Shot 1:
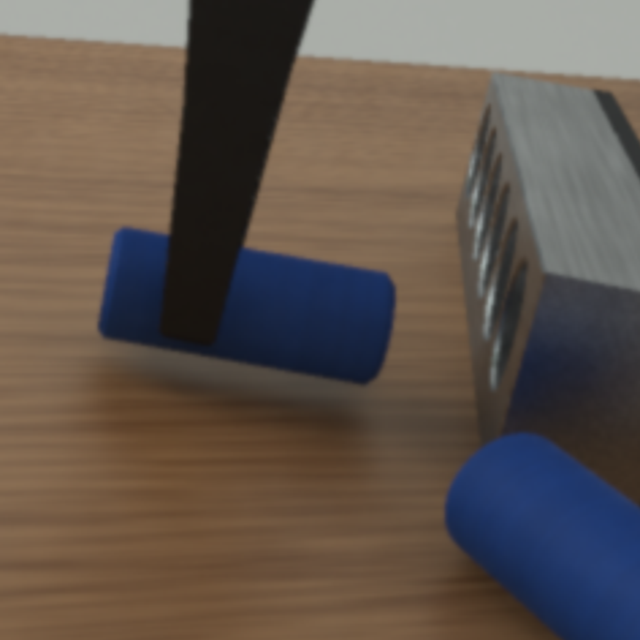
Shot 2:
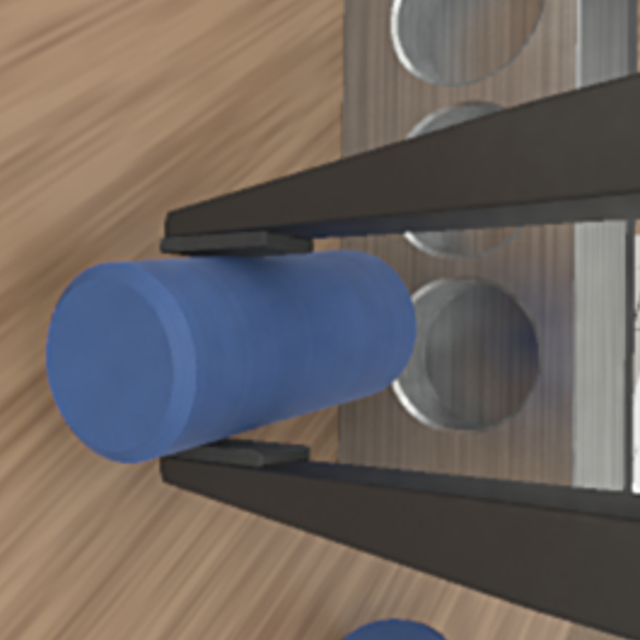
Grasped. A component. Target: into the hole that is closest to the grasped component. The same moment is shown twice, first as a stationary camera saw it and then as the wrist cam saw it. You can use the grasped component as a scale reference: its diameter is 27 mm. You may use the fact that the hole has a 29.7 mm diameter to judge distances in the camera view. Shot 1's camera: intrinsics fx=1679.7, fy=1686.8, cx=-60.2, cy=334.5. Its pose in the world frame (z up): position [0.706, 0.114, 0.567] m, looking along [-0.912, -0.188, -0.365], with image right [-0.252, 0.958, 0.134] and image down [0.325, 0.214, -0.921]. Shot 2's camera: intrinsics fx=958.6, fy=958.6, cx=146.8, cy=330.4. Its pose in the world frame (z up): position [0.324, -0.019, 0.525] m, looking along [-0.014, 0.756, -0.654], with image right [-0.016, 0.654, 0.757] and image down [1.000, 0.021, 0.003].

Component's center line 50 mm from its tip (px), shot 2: (181, 352)
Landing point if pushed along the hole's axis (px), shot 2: (415, 326)
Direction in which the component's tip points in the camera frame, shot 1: [0.98, 0.18, -0.09]
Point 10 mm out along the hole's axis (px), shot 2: (438, 355)
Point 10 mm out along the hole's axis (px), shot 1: (463, 314)
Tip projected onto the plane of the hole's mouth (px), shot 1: (496, 354)
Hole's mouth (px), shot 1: (508, 323)
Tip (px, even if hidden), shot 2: (352, 323)
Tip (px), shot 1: (383, 330)
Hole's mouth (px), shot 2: (460, 355)
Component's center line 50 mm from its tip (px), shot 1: (172, 292)
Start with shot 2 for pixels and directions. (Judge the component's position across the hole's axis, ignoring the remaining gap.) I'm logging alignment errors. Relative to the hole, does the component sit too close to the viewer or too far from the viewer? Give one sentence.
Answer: It sits too far from the viewer.
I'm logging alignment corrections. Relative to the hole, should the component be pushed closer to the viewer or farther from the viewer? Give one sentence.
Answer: It should be pushed closer to the viewer.
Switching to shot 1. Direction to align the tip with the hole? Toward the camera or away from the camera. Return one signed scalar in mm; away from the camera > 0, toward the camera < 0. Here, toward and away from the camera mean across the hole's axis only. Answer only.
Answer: -8
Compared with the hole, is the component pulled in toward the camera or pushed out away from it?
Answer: Pushed out
